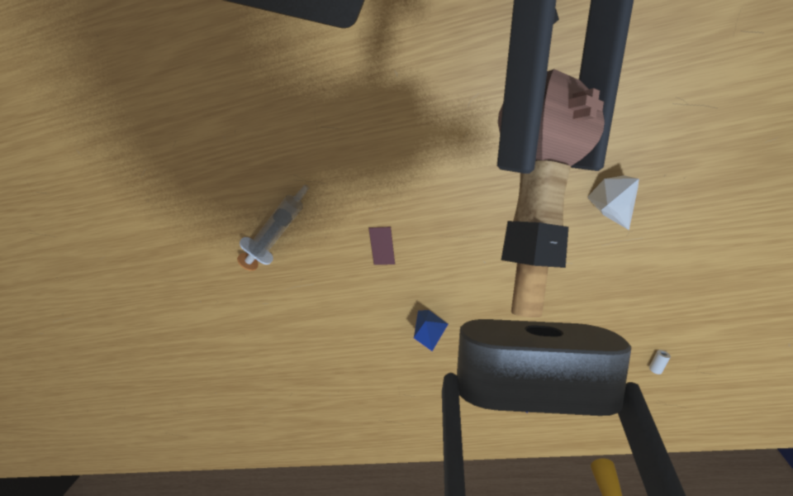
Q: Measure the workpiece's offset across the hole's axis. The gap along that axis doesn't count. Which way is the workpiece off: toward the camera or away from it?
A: Toward the camera, 4.6 mm.

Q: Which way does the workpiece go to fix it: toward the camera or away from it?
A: Away from the camera, 4.6 mm.

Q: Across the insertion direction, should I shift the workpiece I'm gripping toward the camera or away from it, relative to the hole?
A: I should shift it away from the camera.

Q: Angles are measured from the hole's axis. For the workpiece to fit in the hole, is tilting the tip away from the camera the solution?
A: Yes

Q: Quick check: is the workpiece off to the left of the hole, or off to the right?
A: It's off to the left.
